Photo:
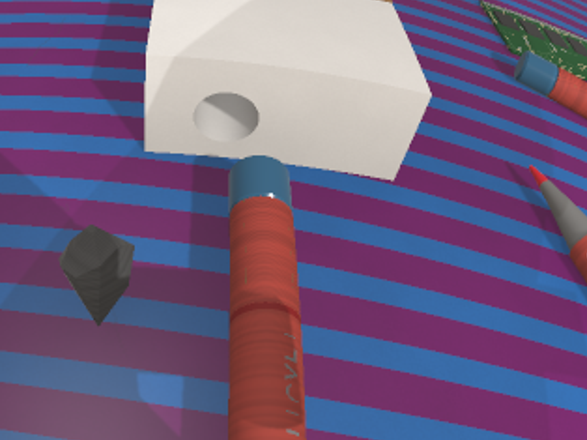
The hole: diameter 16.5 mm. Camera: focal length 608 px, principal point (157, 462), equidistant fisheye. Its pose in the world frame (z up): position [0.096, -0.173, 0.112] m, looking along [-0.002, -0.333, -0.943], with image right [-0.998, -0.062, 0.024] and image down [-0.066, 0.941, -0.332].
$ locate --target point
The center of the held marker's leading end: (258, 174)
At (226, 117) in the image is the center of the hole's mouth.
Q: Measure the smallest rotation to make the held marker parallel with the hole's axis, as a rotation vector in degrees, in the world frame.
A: [0, 0, 0]
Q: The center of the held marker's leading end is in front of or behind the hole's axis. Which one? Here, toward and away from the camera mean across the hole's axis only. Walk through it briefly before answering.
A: Leading end at (258, 174), hole at (226, 117)
Gap along the axis ≈ 18.7 mm
Pushed straight in, it lands at (255, 126)
Its miss has a component of 8.6 px away from the viewer
Scale that way ≈ 2.97 px/mm
Offset = 8.6 / 2.97 = 2.9 mm
So: Behind
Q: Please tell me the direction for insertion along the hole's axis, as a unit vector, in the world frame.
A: [0.00, -1.00, 0.00]
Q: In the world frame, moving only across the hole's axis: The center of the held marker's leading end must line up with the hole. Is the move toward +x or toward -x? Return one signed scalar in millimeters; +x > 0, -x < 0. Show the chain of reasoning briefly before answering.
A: Move to the right ≈ -7.4 mm, along [-0.99, 0.00, 0.16]
Move away from the viewer ≈ -2.9 mm, along [-0.16, 0.00, -0.99]
x: -7.4 × -0.99 + -2.9 × -0.16 = 7.8 mm
So: 7.8
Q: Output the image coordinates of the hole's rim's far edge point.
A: (227, 141)
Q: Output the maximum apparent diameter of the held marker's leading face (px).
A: 51
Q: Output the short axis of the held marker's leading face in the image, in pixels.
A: 36
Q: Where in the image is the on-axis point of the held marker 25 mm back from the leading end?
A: (262, 254)
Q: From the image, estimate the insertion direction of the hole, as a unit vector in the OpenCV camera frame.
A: [0.06, -0.94, 0.33]
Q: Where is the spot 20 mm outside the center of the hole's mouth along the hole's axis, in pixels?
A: (226, 169)
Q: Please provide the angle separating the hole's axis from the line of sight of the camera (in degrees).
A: 38
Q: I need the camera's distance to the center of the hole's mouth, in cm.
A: 16.1 cm
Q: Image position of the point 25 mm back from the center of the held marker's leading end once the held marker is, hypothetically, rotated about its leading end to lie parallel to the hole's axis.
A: (262, 254)
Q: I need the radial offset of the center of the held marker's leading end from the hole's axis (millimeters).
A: 8.0
